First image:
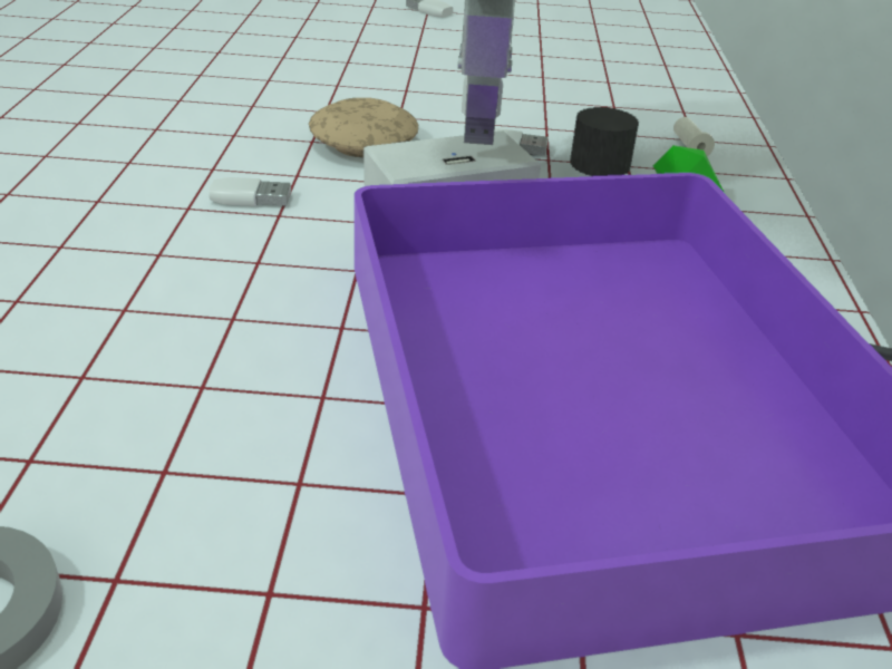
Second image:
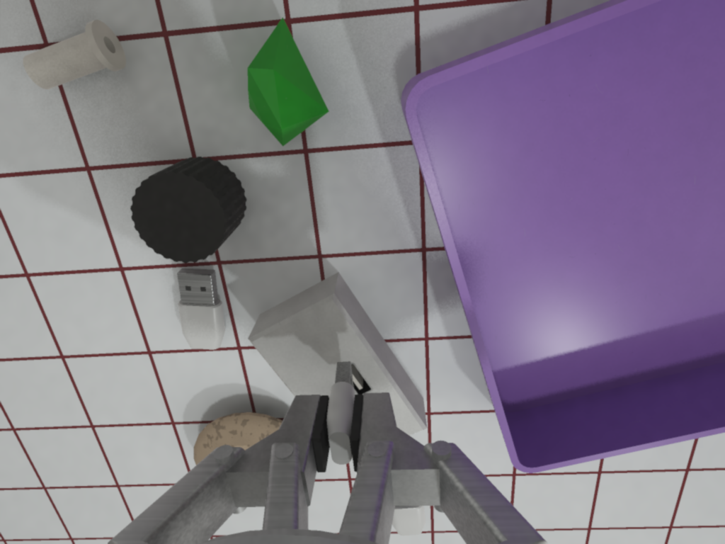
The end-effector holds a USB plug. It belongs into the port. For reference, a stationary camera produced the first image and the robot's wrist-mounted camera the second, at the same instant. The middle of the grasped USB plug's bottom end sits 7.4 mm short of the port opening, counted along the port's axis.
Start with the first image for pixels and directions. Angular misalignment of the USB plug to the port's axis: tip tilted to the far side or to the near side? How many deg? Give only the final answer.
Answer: far side, 2 degrees

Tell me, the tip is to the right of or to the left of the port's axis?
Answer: right

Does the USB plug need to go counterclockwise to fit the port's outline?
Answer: Yes

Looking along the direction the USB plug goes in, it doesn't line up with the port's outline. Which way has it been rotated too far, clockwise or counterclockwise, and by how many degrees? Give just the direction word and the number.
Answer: clockwise 26

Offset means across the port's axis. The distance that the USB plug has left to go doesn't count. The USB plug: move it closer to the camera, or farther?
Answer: Closer

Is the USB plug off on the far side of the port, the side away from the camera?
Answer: Yes
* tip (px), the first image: [478, 142]
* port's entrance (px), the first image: [459, 160]
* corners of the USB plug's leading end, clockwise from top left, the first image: [463, 138], [493, 140], [493, 145], [463, 143]
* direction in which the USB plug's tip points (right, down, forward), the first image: [-0.05, 0.80, 0.60]
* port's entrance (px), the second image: [356, 379]
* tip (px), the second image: [345, 376]
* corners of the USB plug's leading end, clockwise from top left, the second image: [336, 361], [350, 360], [354, 390], [340, 391]
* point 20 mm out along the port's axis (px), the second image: [352, 420]
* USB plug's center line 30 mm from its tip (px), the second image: [340, 446]
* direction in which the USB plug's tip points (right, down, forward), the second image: [0.01, -0.42, 0.91]
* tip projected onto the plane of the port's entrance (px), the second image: [347, 362]
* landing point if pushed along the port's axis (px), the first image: [477, 159]

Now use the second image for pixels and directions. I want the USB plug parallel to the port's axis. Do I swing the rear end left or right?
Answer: left

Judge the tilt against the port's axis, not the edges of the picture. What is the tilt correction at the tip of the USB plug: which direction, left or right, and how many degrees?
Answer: Right, 2°
